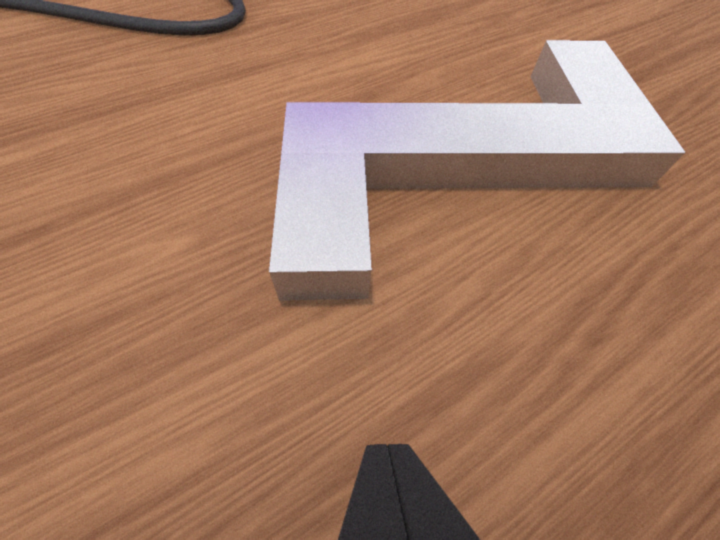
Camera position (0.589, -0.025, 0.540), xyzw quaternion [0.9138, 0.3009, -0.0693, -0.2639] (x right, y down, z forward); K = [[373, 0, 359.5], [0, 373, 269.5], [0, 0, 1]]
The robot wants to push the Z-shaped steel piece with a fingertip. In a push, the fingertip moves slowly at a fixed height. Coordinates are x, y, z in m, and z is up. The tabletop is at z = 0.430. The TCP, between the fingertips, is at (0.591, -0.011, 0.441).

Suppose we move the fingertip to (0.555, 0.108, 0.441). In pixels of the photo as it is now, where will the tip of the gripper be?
(475, 134)

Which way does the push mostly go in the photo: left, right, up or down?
up

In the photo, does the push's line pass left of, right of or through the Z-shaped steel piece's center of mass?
Through it

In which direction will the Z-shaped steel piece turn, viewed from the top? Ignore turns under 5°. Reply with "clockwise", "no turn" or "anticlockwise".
no turn

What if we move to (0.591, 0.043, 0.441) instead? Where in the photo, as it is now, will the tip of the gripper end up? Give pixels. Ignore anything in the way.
(484, 294)
